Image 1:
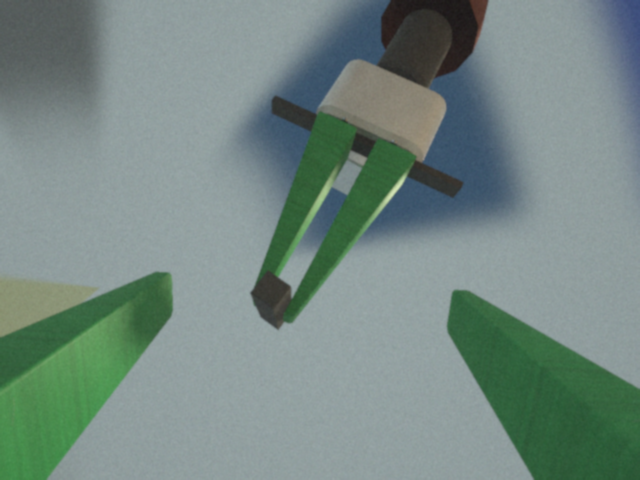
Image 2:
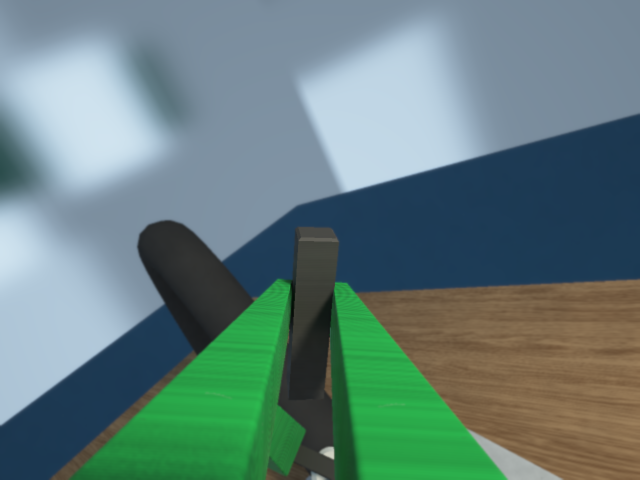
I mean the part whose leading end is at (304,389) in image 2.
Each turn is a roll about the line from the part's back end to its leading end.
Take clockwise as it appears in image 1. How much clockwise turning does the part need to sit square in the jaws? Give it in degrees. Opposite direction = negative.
-8
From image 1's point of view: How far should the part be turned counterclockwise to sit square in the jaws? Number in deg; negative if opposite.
8
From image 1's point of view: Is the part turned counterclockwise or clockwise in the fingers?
clockwise
